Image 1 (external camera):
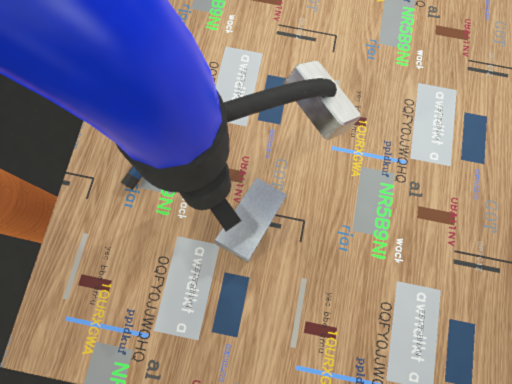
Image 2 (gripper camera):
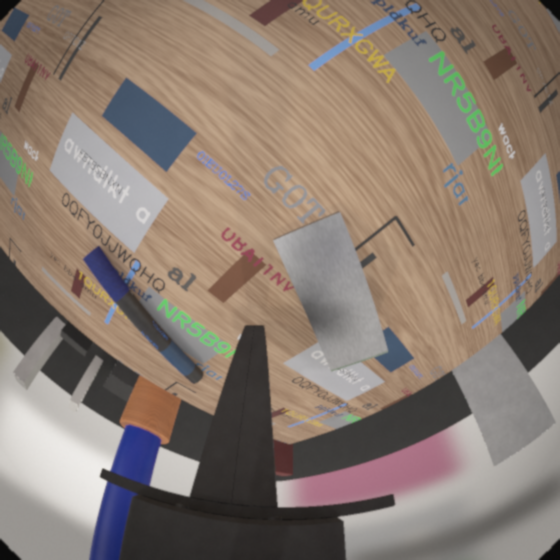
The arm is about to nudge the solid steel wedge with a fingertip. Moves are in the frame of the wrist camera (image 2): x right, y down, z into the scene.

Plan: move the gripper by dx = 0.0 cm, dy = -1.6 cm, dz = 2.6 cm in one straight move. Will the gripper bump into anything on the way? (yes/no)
yes
